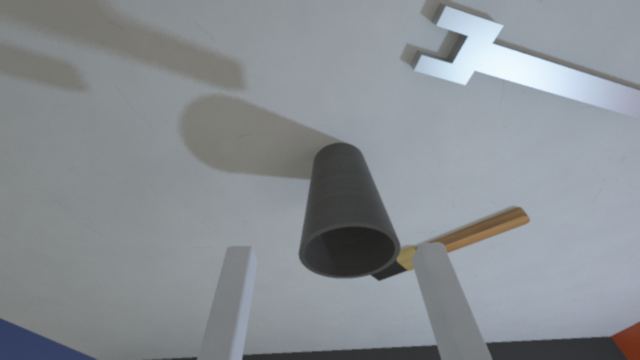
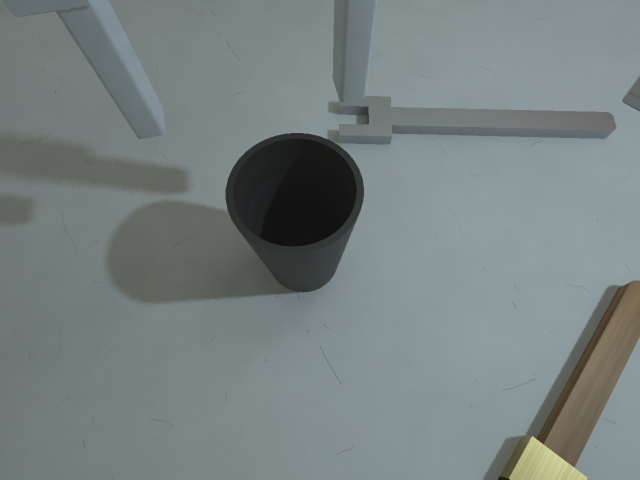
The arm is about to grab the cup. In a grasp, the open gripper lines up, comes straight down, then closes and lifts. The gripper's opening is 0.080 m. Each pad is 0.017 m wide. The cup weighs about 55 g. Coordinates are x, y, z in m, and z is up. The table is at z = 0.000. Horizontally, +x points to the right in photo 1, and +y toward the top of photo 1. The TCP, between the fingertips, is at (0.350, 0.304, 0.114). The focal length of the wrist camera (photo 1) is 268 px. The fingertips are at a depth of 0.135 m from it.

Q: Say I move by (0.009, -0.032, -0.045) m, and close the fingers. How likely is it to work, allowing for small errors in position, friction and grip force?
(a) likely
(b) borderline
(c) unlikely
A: a

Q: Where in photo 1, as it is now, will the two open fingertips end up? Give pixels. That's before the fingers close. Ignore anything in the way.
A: (285, 222) and (397, 220)

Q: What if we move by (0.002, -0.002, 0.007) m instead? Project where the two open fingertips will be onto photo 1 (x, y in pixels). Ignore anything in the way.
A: (258, 268) and (421, 265)

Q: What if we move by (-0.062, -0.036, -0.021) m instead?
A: (174, 257) and (298, 255)

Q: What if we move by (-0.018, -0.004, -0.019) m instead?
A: (229, 228) and (370, 226)

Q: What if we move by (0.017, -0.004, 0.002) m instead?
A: (290, 261) and (445, 258)
